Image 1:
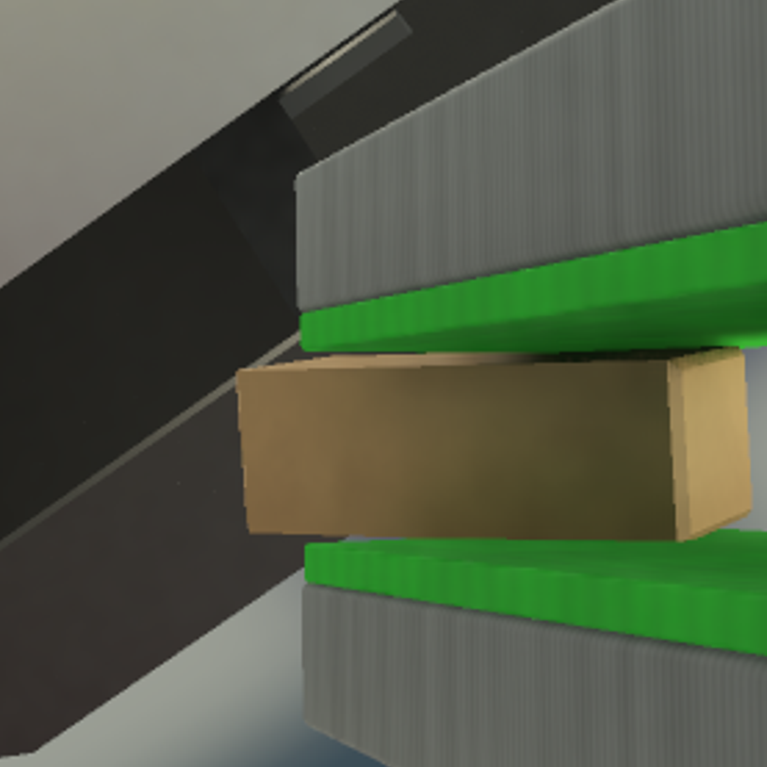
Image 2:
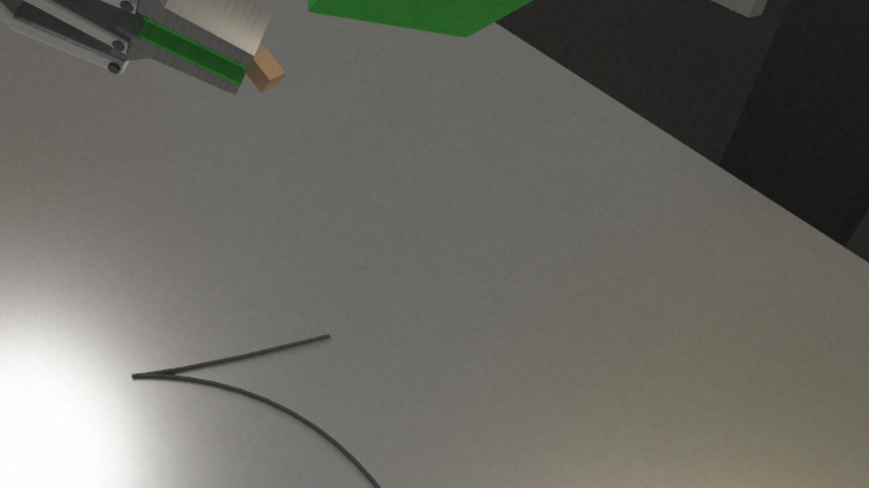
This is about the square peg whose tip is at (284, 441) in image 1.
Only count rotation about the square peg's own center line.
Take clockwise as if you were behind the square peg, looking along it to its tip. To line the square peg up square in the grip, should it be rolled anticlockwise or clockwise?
Clockwise
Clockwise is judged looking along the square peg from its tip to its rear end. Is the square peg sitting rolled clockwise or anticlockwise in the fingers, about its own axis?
Clockwise
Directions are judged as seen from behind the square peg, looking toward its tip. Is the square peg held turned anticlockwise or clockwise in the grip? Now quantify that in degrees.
Anticlockwise, 7°
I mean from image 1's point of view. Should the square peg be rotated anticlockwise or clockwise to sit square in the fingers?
Clockwise
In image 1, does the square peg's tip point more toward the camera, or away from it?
Away
